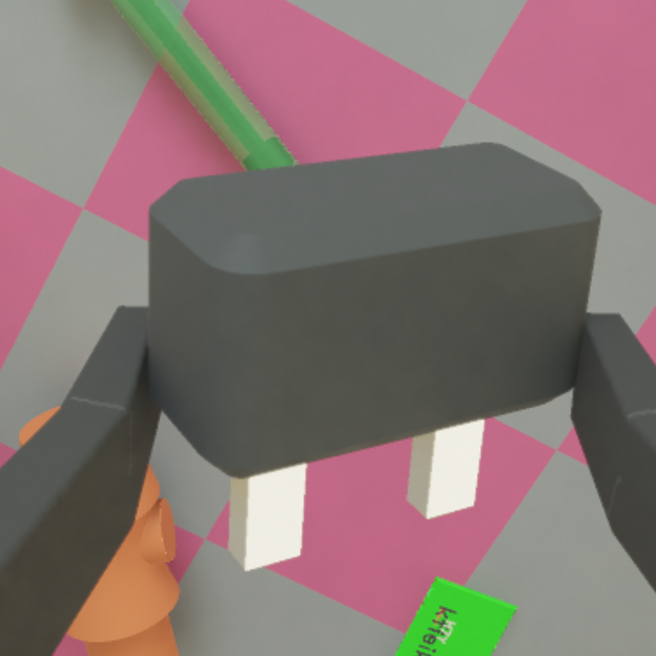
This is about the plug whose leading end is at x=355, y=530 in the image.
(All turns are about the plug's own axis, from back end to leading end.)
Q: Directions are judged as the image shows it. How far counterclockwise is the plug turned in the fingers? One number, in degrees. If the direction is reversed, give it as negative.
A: 29

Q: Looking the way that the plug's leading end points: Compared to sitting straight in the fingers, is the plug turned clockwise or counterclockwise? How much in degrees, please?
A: 29° counterclockwise

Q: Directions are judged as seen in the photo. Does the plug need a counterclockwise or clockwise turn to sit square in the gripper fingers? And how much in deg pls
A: 29° clockwise
